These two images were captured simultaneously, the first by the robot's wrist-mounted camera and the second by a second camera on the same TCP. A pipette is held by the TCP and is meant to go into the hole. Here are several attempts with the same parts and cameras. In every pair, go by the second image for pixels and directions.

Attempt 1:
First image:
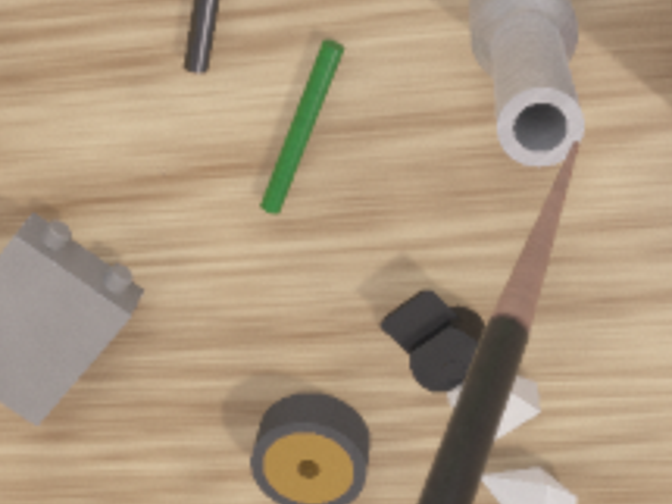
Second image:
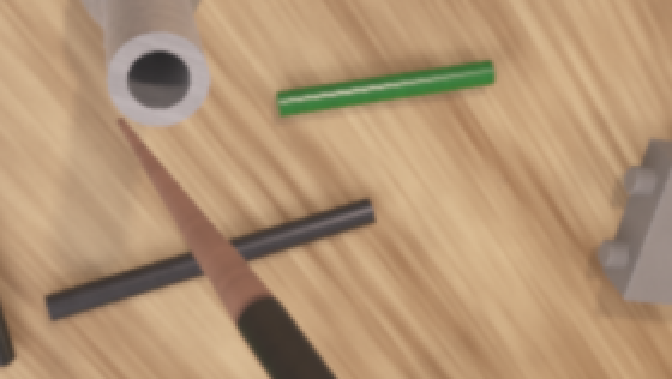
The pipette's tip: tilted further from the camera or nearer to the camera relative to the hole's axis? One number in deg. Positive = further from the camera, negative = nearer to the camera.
-10
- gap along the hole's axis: 20.7 mm

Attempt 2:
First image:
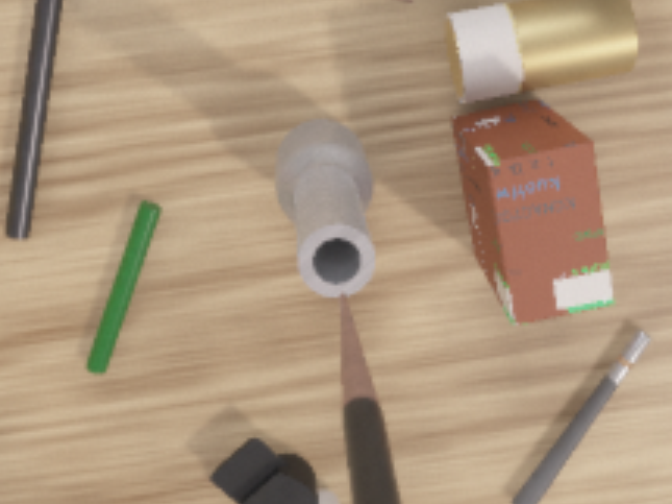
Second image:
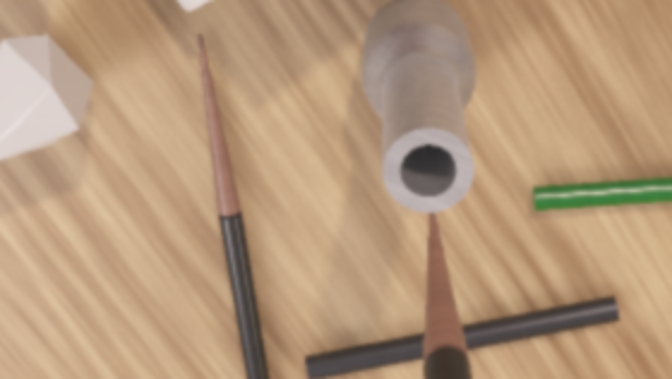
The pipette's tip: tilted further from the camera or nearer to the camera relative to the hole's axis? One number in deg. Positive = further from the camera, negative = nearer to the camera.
0
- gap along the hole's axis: 20.9 mm
